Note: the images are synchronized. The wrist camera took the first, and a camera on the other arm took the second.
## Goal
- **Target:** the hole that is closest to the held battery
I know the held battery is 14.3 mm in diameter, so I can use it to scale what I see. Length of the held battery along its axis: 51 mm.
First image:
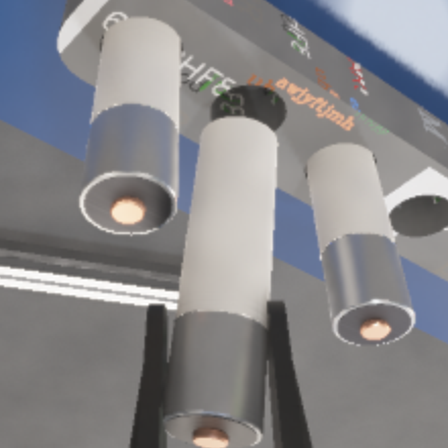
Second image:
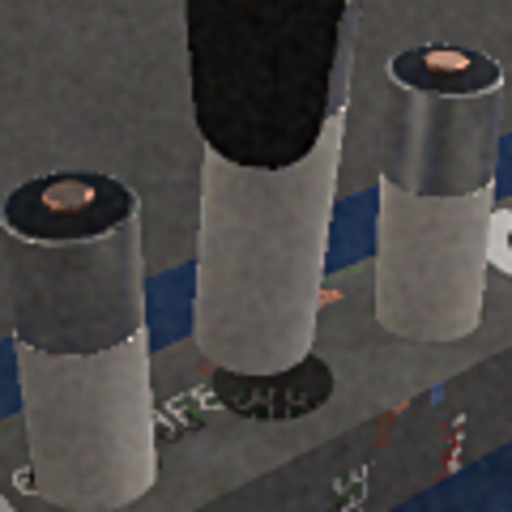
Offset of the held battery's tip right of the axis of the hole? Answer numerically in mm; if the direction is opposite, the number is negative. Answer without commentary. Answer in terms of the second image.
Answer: -2.3
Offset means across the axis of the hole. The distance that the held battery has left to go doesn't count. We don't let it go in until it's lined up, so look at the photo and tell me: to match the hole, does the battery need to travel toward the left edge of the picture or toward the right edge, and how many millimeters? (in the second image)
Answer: Toward the right edge, 2.3 mm
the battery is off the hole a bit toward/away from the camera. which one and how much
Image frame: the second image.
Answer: toward, 1.8 mm
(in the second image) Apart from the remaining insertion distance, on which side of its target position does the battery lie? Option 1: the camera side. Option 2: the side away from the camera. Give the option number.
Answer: 1
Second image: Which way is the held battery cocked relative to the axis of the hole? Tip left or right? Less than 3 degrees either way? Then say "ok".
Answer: left
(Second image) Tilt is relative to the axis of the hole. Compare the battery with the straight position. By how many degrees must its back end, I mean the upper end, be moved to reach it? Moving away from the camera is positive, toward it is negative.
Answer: +9°
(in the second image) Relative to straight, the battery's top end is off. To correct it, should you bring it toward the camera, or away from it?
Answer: away
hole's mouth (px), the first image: (248, 113)
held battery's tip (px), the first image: (239, 139)
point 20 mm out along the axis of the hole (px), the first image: (255, 194)
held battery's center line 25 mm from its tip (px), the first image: (227, 263)
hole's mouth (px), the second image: (272, 381)
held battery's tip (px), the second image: (253, 333)
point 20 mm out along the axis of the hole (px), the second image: (272, 245)
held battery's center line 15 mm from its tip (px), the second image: (262, 239)
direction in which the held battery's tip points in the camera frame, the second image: [-0.11, 0.70, 0.70]
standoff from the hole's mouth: 8.7 mm
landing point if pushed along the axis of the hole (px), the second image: (253, 390)
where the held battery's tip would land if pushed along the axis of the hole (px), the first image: (236, 106)
